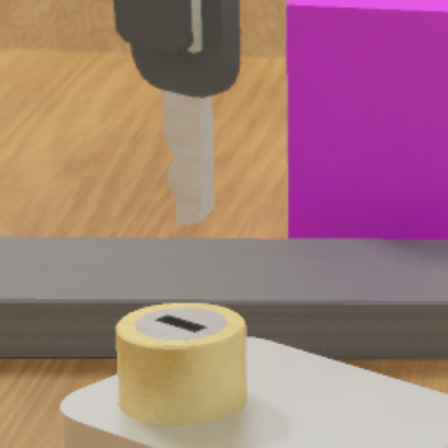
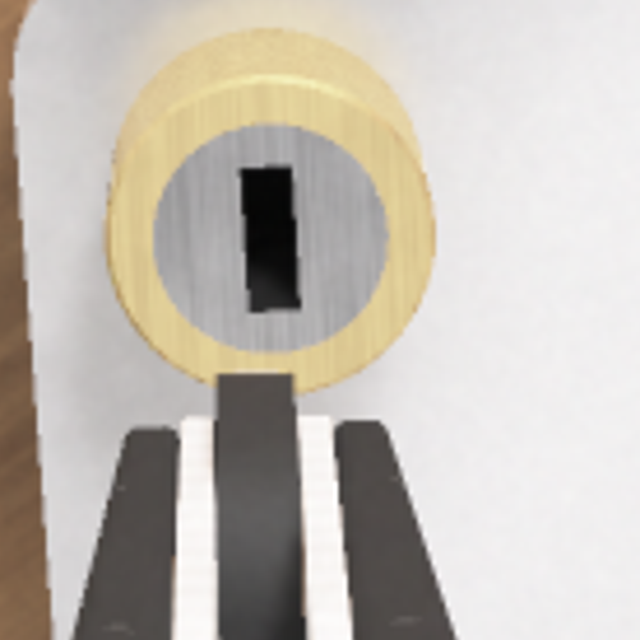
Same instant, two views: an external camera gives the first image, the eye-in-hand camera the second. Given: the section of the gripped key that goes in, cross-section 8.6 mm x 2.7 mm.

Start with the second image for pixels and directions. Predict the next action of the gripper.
Shift the gripped key 1.3 mm to the right and 3.6 mm nearer to the camera. Then guide it straight in.
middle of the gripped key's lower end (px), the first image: (188, 222)
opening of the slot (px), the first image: (181, 323)
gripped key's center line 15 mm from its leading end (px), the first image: (186, 129)
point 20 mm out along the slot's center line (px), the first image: (177, 204)
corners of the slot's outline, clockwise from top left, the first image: (153, 320), (167, 314), (209, 327), (194, 333)
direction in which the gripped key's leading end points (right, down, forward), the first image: [-0.03, 0.95, 0.31]
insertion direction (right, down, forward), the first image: [-0.03, 0.95, 0.31]
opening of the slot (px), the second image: (270, 239)
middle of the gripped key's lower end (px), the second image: (254, 394)
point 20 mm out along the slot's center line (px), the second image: (275, 340)
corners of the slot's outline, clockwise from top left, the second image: (239, 168), (292, 165), (301, 309), (248, 312)
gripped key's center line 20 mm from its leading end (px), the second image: (258, 526)
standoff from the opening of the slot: 18.2 mm
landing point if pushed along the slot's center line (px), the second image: (251, 296)
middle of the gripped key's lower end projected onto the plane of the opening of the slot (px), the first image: (191, 331)
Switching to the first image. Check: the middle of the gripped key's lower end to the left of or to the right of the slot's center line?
right
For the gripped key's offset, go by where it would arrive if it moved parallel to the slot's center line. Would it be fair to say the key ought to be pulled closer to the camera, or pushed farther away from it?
pushed
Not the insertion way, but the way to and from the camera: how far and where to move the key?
3.5 mm farther from the camera
